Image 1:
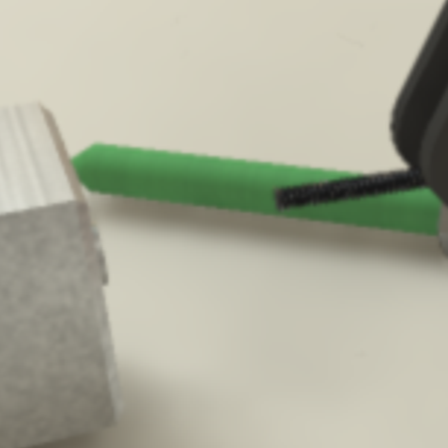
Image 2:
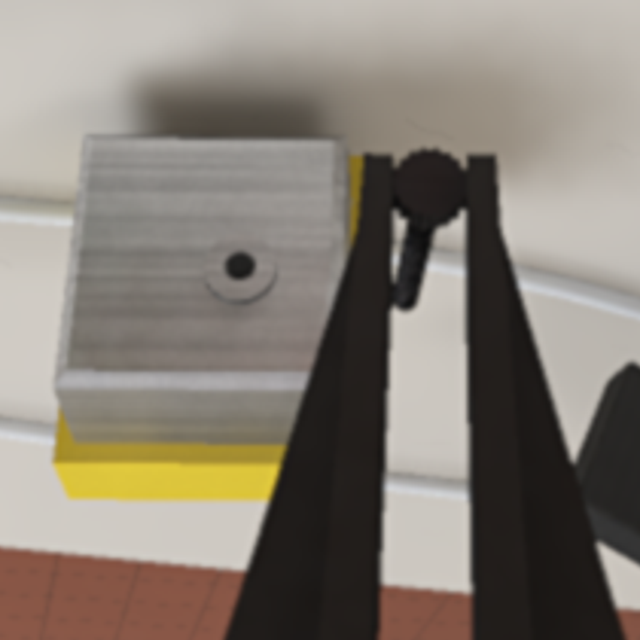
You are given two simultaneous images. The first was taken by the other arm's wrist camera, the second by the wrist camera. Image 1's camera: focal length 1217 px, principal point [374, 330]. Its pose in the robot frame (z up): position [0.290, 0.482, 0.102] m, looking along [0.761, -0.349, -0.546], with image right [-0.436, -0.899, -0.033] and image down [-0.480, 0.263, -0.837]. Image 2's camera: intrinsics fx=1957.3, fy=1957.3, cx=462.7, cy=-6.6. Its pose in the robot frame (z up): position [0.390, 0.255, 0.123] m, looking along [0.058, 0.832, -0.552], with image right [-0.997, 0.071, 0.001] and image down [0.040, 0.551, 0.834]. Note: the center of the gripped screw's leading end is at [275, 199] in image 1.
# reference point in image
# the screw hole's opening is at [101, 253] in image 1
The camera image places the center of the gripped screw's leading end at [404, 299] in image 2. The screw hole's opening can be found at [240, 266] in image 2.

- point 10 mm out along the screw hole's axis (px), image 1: [176, 238]
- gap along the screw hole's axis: 19 mm
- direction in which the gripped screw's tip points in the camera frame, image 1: [-0.97, 0.17, -0.20]
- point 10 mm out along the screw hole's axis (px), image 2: [233, 226]
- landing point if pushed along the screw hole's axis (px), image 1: [113, 231]
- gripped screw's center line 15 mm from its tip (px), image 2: [419, 234]

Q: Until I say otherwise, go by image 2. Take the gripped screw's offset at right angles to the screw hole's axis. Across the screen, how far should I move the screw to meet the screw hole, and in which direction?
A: 17 mm to the left
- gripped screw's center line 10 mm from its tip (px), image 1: [359, 187]

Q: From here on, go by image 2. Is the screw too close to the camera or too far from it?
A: Too close
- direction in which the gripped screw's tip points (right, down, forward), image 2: [-0.12, 0.55, 0.83]

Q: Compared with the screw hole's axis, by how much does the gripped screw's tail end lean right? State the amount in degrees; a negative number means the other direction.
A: 6
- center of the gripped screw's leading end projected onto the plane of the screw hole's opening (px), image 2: [405, 371]

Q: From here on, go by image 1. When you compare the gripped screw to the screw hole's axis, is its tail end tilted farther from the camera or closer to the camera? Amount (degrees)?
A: 5° closer
